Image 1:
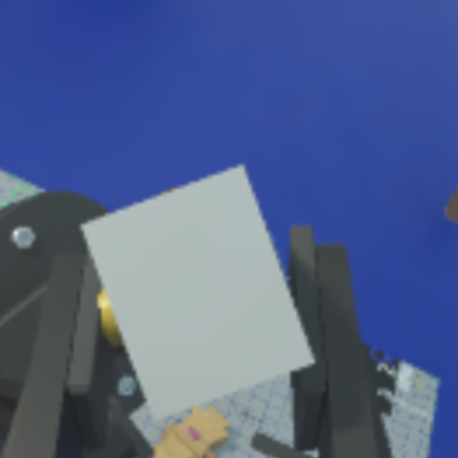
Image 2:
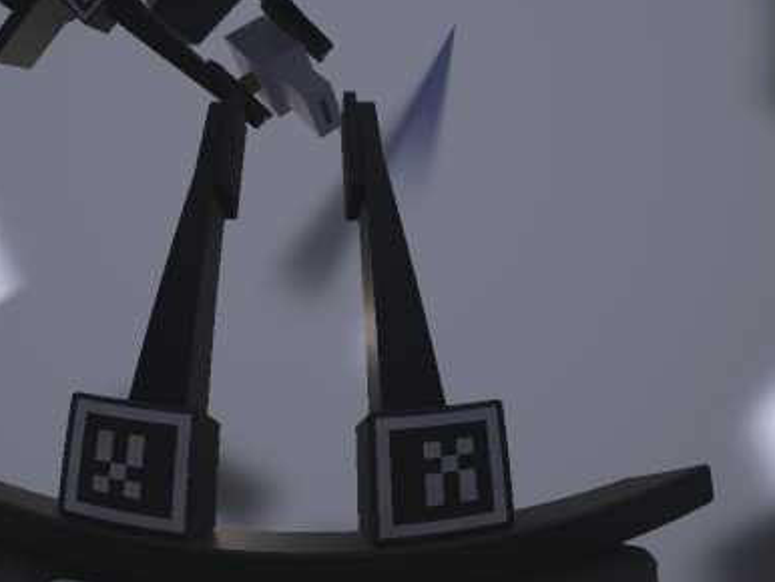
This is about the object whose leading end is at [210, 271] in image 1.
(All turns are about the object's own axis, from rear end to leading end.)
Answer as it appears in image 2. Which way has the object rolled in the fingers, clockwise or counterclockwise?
Clockwise

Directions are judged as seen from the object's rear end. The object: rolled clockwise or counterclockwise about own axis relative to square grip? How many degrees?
20° counterclockwise

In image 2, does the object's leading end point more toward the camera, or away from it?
Toward
